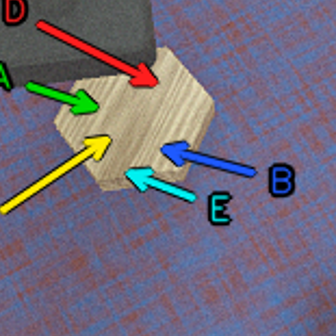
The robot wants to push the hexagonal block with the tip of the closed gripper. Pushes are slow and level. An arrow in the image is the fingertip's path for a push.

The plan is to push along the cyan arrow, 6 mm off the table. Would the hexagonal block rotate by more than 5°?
Yes.

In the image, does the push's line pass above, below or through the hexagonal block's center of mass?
Below it

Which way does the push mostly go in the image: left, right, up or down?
left

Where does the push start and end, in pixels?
From [192, 197] to [130, 173]
